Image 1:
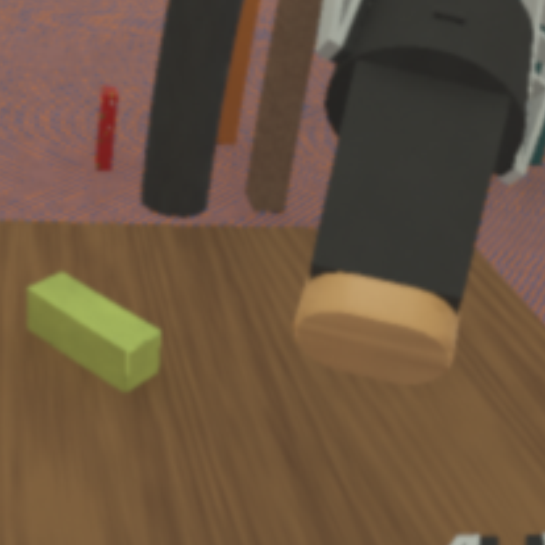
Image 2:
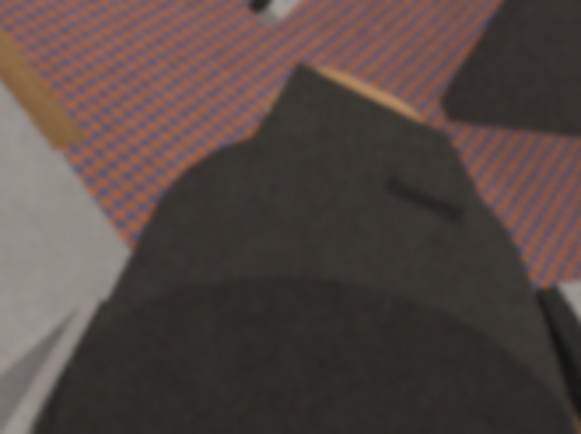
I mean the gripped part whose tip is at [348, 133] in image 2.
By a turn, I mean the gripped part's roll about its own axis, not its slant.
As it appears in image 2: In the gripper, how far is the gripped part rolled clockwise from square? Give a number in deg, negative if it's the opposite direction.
29

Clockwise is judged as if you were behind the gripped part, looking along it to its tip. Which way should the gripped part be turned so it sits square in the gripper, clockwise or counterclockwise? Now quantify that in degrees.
counterclockwise, 29 degrees

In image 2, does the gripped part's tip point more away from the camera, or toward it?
away
